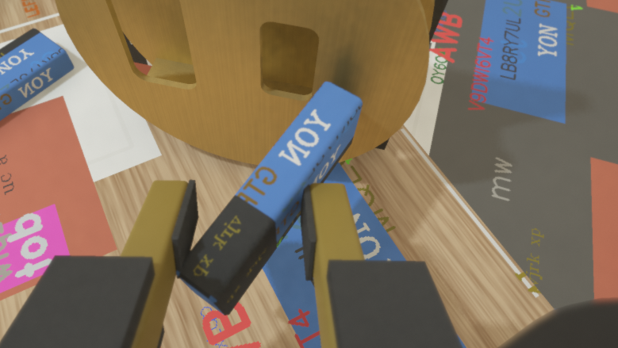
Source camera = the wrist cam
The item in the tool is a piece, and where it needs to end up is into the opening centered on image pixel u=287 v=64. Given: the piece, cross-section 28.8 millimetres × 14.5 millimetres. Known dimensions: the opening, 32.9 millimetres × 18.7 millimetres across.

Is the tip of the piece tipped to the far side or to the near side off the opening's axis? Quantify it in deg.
7° to the near side

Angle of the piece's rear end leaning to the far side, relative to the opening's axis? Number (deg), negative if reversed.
7

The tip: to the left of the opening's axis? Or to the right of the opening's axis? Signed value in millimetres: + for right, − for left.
21.4

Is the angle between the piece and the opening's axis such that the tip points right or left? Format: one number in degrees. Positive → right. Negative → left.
21

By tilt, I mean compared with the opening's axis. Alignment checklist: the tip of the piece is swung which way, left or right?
right

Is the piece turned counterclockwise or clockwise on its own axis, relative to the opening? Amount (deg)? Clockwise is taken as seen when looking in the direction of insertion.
0°
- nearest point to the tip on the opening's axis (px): [284, 75]

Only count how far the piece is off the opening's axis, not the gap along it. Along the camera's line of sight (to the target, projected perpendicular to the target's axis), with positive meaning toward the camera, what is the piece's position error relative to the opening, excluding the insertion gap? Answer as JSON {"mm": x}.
{"mm": -11.5}
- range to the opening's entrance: 14.9 cm
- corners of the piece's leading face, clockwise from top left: [328, 80], [362, 98], [350, 141], [321, 125]
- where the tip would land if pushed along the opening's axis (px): [342, 102]
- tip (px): [340, 113]
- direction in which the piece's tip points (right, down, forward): [0.58, -0.75, 0.33]
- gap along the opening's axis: 4.9 mm
